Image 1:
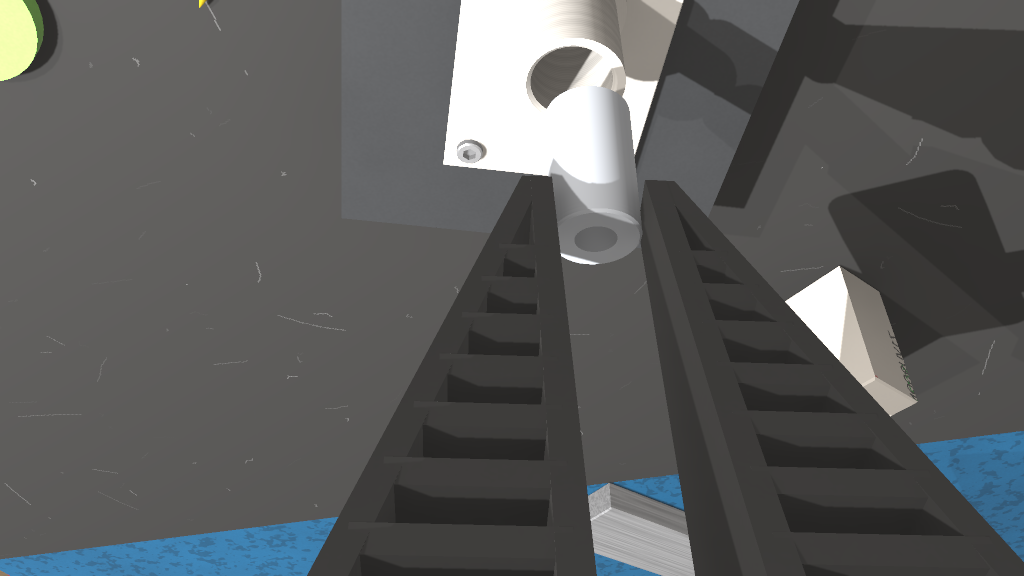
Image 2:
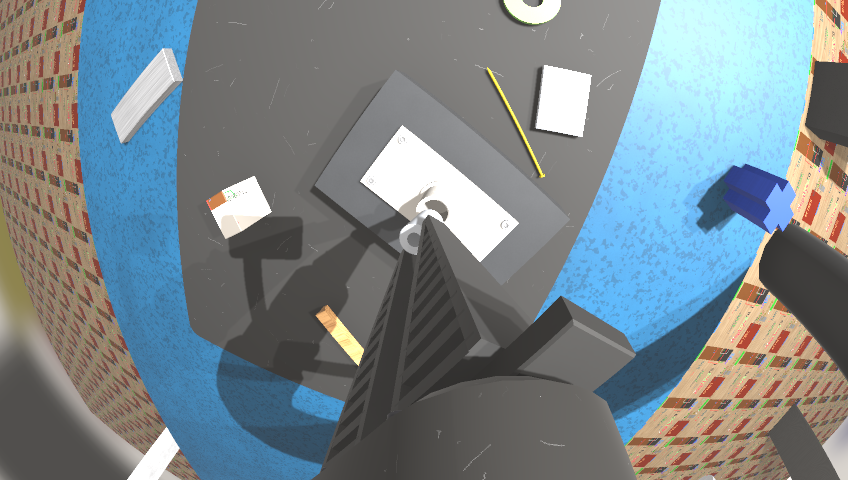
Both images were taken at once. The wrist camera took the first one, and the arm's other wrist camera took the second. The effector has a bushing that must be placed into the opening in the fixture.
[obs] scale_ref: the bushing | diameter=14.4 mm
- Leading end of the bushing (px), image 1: (587, 116)
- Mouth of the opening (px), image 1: (571, 84)
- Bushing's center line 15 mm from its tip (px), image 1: (592, 185)
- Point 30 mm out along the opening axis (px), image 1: (579, 201)
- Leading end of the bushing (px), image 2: (429, 223)
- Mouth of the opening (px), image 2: (433, 213)
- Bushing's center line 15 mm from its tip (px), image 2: (421, 232)
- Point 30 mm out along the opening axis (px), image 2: (425, 235)
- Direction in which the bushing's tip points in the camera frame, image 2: [0.27, -0.33, 0.91]
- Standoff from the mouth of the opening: 9.2 mm
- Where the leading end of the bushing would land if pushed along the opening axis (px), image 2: (431, 217)
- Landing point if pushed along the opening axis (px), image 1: (584, 84)
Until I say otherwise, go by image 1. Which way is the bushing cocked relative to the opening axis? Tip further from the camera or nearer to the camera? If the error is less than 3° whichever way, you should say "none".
Nearer
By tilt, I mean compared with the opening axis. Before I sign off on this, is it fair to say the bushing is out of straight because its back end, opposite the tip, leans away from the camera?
Yes
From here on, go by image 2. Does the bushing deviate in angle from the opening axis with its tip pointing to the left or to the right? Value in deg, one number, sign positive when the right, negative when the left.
8
